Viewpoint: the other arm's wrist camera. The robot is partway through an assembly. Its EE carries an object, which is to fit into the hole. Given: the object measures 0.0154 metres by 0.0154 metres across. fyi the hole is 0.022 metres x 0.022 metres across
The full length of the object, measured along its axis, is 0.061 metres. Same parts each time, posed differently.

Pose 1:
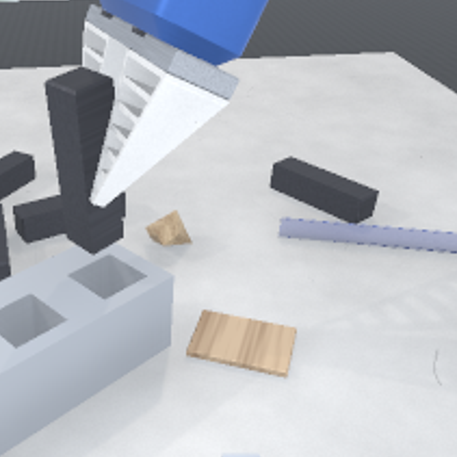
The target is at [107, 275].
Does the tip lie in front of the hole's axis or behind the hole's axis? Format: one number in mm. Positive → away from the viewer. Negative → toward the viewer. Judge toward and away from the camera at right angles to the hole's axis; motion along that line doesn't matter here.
6.7
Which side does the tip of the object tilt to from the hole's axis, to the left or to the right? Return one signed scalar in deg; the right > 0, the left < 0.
3
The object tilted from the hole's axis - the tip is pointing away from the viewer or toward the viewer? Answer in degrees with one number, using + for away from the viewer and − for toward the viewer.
5

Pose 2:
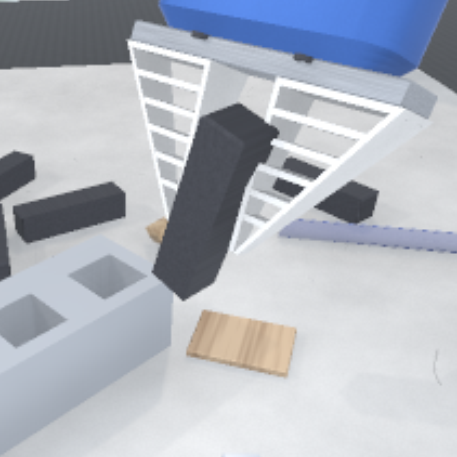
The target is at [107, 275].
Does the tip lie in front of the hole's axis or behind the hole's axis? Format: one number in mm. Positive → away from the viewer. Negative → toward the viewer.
-20.1
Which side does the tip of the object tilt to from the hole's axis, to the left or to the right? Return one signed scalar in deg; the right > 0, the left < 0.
-11
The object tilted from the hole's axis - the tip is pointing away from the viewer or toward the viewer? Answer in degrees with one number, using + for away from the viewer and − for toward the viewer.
11

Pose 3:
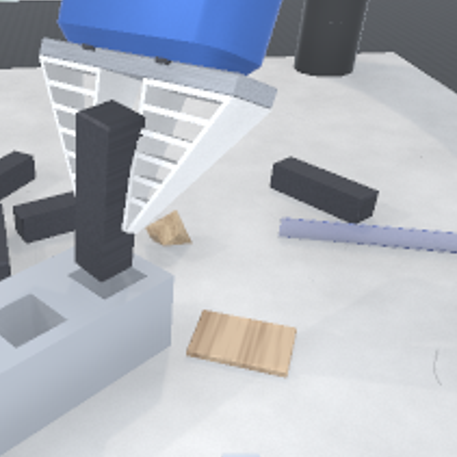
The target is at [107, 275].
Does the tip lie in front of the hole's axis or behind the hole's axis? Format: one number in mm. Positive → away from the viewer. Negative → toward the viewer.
1.5
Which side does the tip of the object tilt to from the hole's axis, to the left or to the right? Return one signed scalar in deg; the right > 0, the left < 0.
-4
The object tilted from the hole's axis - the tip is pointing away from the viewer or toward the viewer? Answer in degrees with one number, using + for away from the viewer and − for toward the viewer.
6

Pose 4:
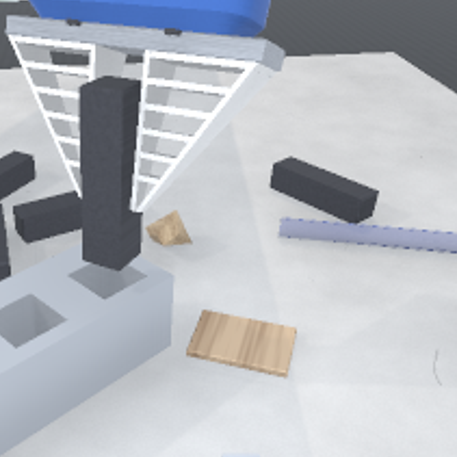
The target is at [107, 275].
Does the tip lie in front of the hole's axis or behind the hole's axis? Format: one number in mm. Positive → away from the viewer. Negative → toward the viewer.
-5.9
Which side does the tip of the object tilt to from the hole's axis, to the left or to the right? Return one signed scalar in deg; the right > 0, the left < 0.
-2
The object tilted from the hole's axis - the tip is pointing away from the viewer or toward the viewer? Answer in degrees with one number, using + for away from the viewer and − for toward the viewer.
-3
